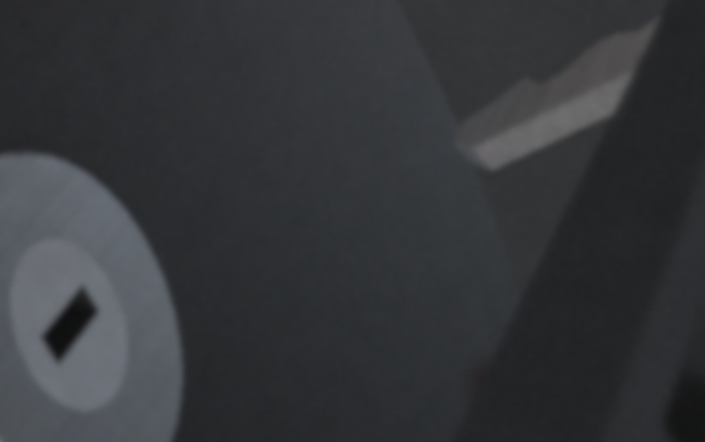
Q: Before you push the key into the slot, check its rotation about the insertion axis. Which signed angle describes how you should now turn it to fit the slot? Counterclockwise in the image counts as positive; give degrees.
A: -8°
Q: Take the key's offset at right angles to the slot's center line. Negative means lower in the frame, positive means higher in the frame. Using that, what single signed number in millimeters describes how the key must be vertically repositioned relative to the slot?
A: -2.1 mm
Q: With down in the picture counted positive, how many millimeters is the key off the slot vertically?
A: -2.1 mm
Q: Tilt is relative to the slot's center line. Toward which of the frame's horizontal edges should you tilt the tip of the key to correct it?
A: Toward the top edge
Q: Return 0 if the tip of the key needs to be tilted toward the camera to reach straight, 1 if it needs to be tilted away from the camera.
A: 0
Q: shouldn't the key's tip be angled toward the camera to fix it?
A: yes
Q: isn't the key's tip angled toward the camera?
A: no
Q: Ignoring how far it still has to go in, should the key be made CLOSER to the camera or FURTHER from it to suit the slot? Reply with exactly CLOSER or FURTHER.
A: CLOSER
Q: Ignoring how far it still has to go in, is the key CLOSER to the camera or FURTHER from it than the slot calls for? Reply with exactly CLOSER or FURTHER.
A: FURTHER
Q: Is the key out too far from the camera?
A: Yes
